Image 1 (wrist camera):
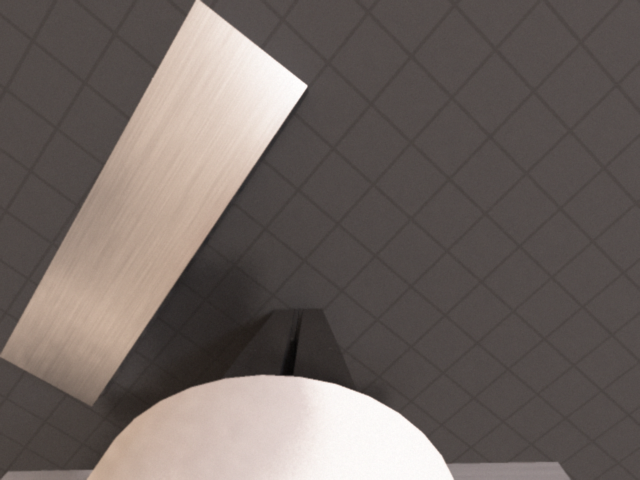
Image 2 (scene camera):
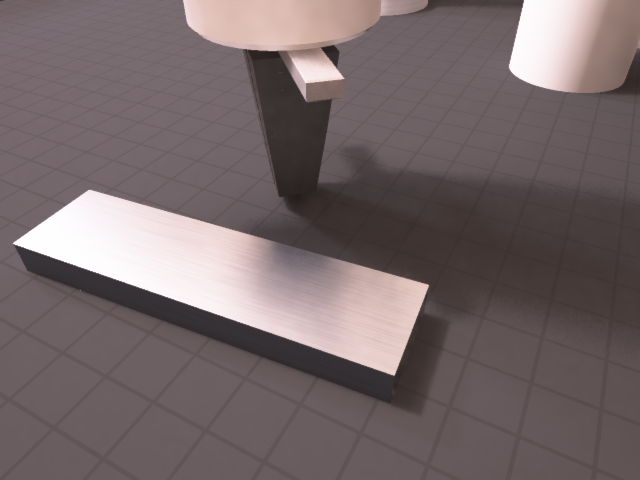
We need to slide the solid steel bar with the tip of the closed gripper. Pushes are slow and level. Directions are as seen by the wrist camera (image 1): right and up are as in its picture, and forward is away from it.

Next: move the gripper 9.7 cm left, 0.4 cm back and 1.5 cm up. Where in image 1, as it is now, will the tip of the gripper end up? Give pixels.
(27, 286)

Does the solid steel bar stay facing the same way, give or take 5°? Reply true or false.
false

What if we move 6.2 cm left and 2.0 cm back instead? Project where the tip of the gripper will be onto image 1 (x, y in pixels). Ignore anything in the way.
(98, 342)

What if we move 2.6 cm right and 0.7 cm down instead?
(369, 345)
